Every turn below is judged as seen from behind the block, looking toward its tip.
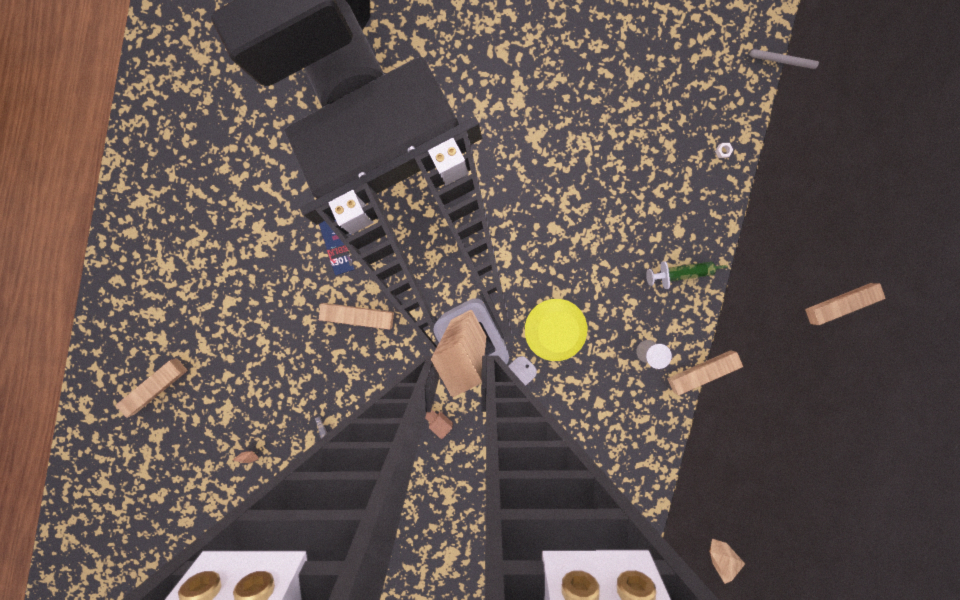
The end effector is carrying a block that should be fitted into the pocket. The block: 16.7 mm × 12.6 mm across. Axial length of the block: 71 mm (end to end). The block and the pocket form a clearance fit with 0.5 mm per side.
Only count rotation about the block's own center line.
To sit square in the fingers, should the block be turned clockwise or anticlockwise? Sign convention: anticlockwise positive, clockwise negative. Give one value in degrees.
-27
